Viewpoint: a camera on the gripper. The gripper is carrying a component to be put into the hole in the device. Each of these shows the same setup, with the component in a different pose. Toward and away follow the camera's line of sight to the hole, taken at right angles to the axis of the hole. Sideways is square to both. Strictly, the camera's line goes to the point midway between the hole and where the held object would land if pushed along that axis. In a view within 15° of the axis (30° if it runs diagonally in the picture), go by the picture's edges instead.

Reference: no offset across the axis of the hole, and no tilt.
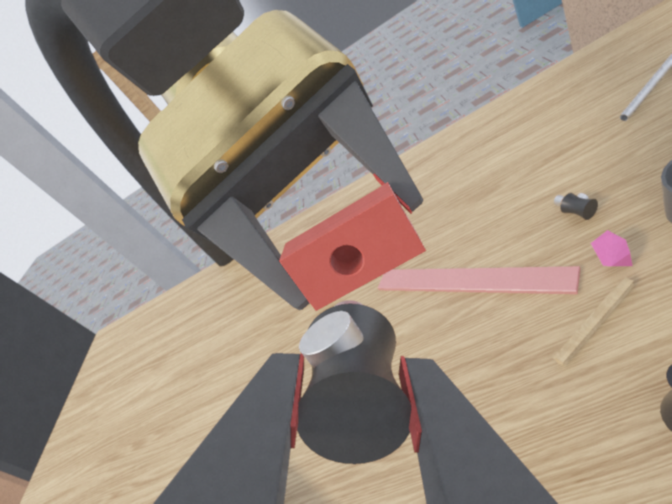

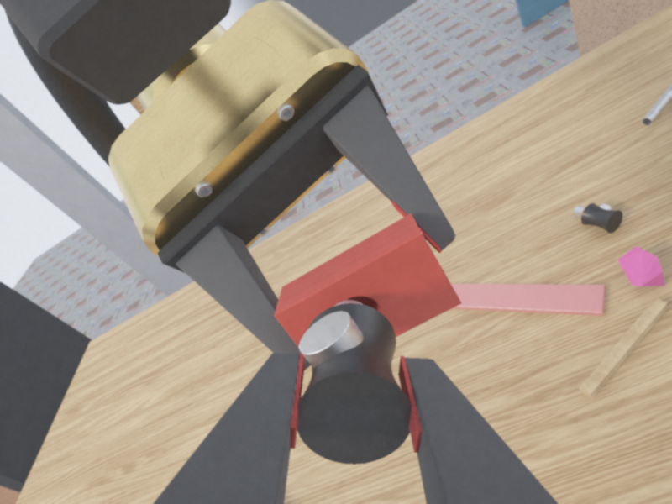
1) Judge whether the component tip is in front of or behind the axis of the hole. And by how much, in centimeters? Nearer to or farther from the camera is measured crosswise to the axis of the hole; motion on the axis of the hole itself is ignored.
In front, 0.2 cm
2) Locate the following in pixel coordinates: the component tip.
(349, 317)
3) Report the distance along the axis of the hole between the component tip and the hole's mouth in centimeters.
0.3 cm

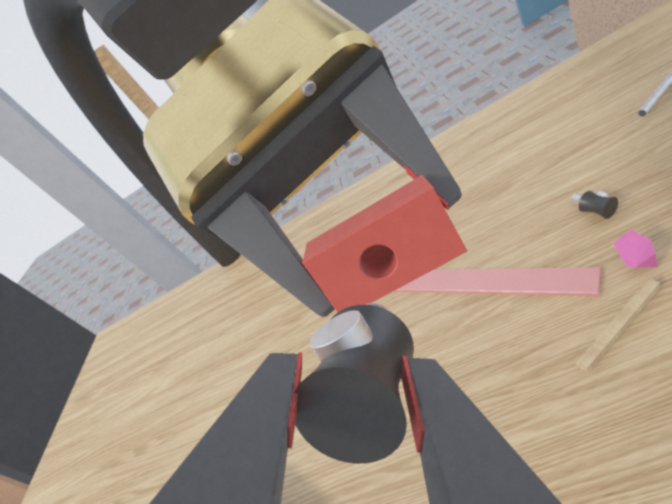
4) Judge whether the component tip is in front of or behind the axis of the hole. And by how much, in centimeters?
Behind, 0.5 cm
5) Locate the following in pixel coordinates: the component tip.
(374, 321)
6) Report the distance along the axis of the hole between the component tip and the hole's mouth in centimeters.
2.2 cm

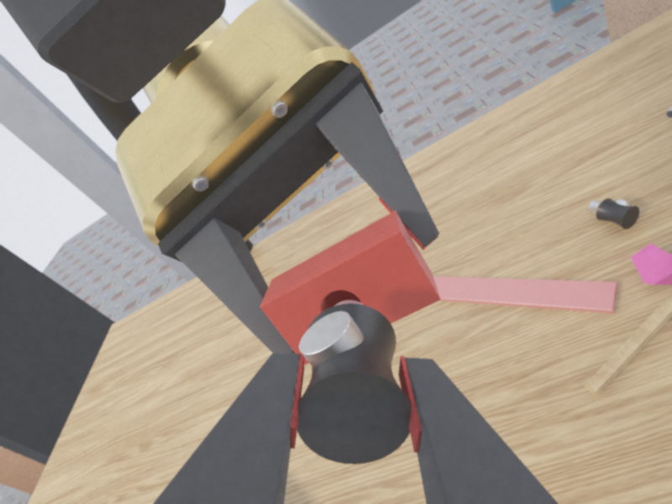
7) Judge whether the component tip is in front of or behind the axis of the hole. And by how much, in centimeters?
In front, 0.2 cm
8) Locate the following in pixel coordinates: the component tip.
(349, 317)
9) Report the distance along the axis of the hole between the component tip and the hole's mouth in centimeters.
0.7 cm

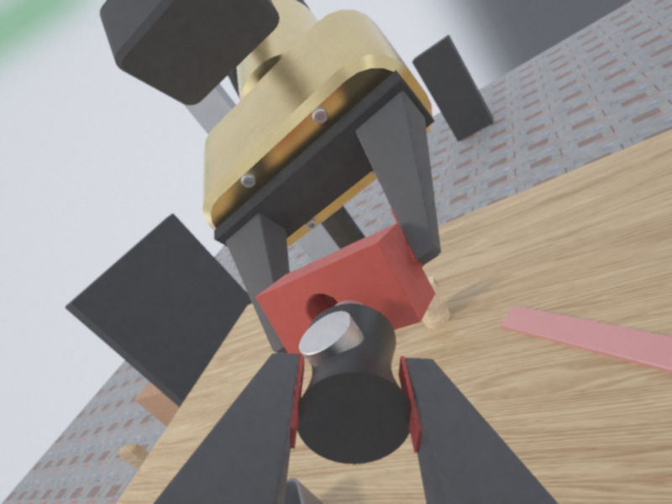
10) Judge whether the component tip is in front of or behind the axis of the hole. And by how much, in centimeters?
In front, 0.7 cm
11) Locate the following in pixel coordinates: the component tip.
(349, 317)
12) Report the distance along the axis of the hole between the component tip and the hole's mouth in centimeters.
0.4 cm

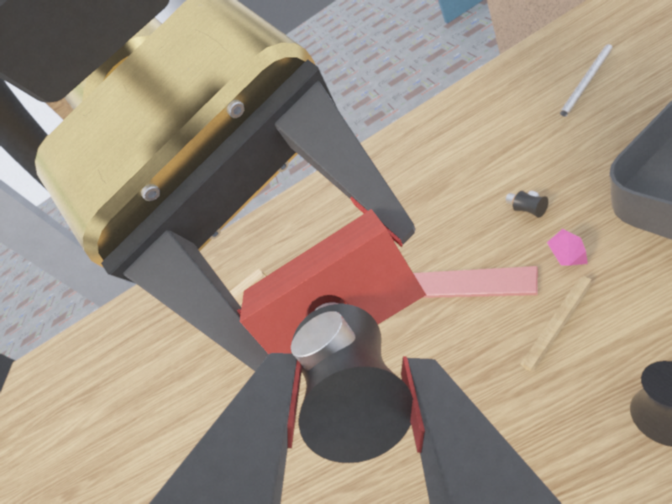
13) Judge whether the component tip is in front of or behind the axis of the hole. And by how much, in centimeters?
0.0 cm
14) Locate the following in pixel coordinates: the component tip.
(330, 320)
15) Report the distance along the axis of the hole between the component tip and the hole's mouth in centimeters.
0.3 cm

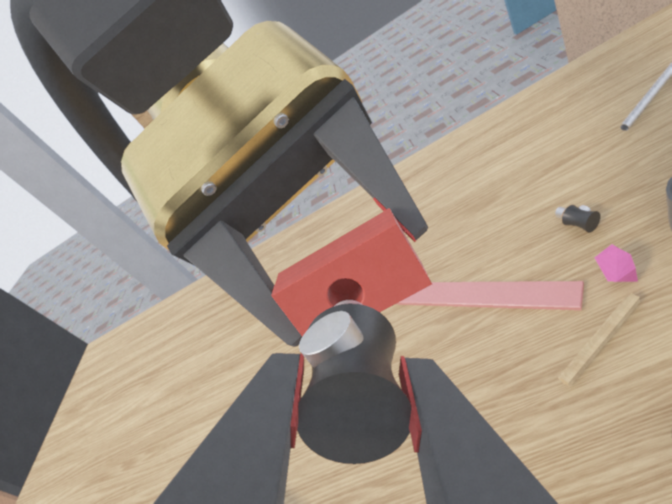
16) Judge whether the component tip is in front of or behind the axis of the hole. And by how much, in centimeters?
In front, 0.4 cm
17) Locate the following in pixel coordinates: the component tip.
(349, 317)
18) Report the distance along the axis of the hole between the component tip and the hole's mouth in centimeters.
2.1 cm
